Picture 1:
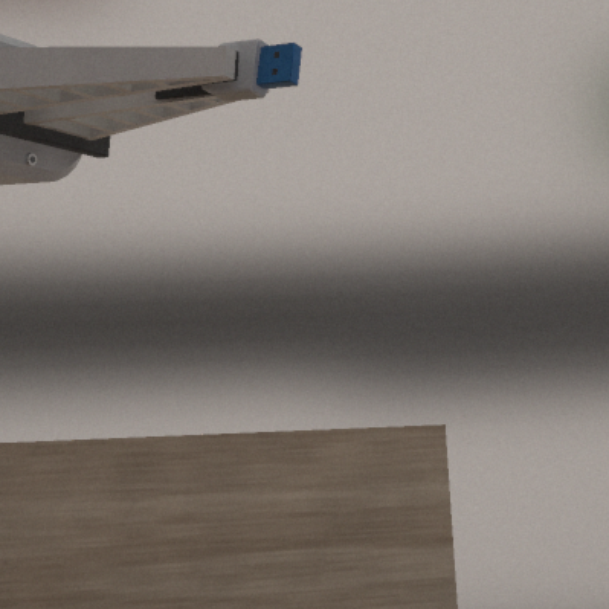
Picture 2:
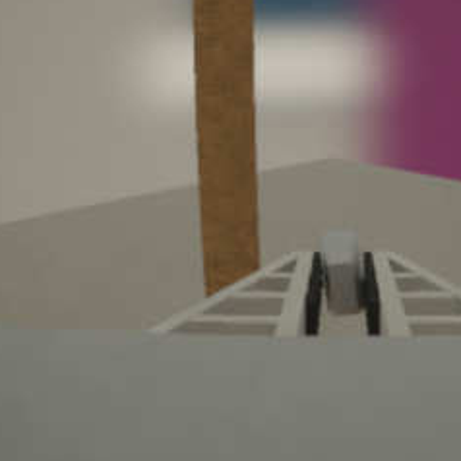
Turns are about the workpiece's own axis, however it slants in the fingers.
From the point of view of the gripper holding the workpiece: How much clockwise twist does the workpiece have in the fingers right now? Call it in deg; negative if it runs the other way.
-7

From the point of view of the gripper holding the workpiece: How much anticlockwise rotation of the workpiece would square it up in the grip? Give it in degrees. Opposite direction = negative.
-7

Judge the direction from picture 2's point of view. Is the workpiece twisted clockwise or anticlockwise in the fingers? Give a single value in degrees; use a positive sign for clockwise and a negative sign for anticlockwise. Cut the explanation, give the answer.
-7

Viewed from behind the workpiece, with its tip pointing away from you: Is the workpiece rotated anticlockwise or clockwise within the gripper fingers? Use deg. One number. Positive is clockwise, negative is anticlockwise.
-7
